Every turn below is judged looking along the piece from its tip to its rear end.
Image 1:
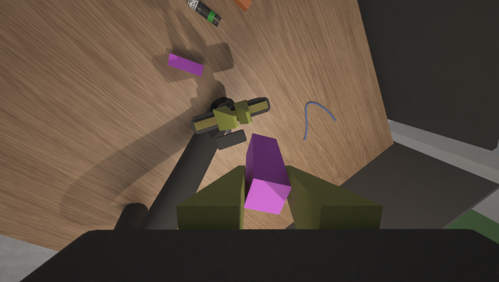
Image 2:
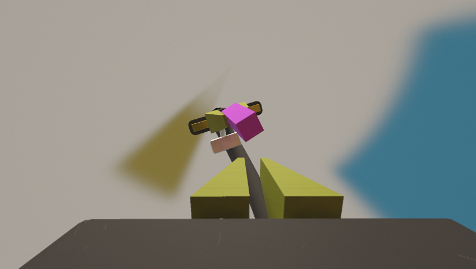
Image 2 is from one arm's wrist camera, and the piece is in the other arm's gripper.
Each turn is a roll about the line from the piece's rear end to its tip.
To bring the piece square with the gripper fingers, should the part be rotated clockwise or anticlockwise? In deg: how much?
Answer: Clockwise, 15°
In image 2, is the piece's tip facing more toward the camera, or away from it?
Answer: Toward
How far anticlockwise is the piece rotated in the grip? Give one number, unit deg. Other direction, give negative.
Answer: 15
